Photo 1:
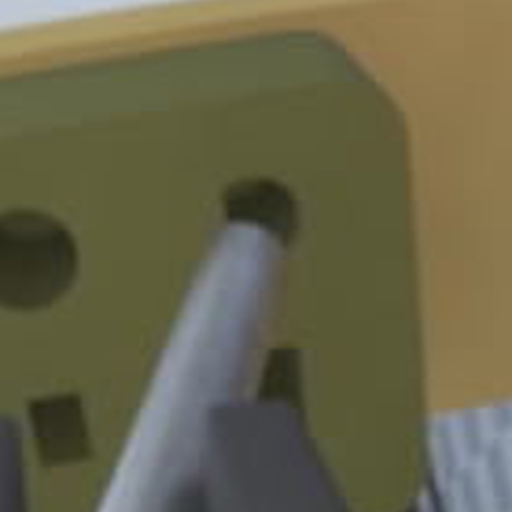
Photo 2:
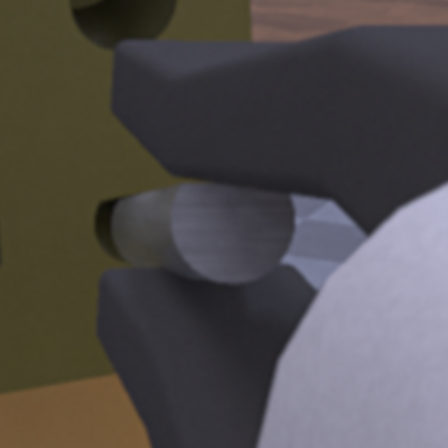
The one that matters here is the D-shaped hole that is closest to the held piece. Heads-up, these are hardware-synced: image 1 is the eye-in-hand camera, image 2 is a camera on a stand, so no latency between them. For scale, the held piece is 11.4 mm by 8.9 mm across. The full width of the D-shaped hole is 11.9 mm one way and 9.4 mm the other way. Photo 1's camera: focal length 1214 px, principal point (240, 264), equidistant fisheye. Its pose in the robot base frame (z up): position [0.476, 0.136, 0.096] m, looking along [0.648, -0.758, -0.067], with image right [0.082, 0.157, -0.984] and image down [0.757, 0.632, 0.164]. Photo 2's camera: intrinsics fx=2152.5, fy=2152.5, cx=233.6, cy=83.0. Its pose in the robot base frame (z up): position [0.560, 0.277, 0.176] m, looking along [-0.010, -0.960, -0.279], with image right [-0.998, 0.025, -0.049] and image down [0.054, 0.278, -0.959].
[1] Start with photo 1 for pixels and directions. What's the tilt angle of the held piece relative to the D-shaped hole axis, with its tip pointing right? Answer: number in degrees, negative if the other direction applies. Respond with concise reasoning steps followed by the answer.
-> Tip at (243, 265)
30 mm back along its center line: (182, 436)
If it were straight, that would be at (284, 391)
The difference has a component of 113.1 px left
At about 10.43 px/mm, that's 113.1 / 10.43 = 10.8 mm
Its rear end leans asin(10.8 / 30) = 21° that way, so its tip points right
Answer: 21
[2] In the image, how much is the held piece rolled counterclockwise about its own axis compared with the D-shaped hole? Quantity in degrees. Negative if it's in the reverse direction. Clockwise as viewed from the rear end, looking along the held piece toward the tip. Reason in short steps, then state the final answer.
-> Across its tip, its midline runs from (205, 260) to (280, 269)
Matched to the D-shaped hole, that would run from (206, 265) to (280, 265)
So it's rolled about 7° clockwise
Answer: -7
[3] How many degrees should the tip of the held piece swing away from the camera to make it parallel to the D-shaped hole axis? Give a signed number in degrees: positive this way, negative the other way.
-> 5
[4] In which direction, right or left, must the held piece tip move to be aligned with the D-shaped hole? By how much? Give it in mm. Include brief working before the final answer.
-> Tip at (243, 265), D-shaped hole at (254, 222)
Gap along the axis ≈ 11.3 mm
Pushed straight in, it lands at (231, 229)
Its miss has a component of 24.1 px left
Scale that way ≈ 8.01 px/mm
Offset = 24.1 / 8.01 = 3.0 mm
Answer: right, 3.0 mm
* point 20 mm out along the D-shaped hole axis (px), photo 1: (279, 288)
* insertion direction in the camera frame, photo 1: [-0.13, -0.39, 0.91]
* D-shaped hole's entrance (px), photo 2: (138, 220)
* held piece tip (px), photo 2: (158, 226)
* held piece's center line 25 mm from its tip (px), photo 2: (180, 224)
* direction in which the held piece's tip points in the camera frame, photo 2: [-0.13, 0.07, 0.99]
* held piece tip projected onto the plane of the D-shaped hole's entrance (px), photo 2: (133, 198)
